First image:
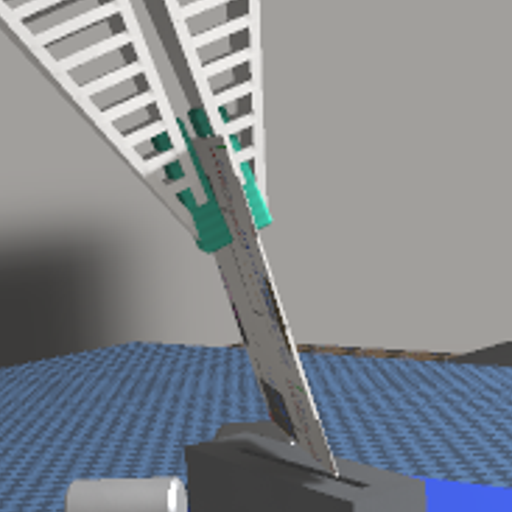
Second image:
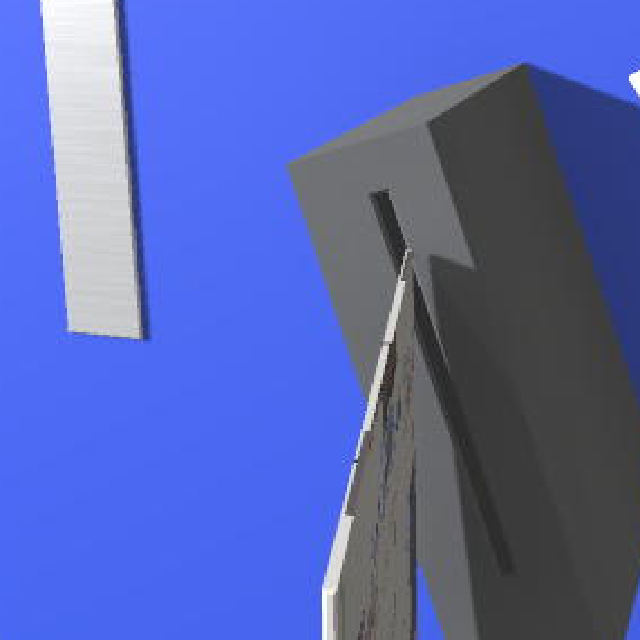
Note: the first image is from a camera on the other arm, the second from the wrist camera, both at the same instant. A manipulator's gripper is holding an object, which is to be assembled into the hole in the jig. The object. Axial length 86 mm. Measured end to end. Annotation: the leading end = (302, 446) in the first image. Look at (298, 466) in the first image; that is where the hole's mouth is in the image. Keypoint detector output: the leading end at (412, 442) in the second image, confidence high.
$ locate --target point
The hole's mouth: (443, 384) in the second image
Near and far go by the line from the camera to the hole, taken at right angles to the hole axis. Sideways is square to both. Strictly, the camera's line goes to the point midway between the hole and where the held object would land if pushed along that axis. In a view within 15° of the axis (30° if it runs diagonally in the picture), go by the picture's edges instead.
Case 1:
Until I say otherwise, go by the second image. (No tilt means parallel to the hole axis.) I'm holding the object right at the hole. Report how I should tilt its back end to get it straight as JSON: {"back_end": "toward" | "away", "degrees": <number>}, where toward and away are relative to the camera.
{"back_end": "away", "degrees": 12}

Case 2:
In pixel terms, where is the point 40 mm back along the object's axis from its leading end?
(390, 603)

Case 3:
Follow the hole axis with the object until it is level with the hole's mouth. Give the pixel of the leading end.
(419, 433)

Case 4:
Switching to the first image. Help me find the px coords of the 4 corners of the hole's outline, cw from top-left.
(239, 449), (245, 448), (367, 485), (360, 486)

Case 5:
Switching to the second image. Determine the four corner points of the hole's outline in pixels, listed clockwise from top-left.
(374, 198), (387, 195), (513, 571), (499, 573)

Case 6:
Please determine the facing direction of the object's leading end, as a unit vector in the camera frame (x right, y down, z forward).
[0.10, -0.06, 0.99]

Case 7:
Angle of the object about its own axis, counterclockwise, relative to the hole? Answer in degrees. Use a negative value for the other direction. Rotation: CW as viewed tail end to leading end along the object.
-18

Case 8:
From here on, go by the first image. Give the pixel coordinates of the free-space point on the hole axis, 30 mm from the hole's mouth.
(289, 352)

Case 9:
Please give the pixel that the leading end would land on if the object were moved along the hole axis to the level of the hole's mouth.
(302, 457)

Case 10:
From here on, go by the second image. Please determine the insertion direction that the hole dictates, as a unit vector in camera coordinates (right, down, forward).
[0.37, -0.12, 0.92]

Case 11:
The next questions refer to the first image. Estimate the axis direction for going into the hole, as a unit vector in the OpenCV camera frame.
[0.05, 0.98, 0.19]

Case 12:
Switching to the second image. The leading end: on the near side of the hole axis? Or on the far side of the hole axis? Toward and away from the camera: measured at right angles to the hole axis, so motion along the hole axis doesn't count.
far side

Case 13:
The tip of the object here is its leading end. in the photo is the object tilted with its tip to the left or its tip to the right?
left

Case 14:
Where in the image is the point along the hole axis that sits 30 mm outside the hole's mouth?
(365, 491)

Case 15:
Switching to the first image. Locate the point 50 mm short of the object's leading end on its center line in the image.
(242, 272)

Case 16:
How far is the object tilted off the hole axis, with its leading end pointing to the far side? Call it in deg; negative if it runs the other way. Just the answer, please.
8

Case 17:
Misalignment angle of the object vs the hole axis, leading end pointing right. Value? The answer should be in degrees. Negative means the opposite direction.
14
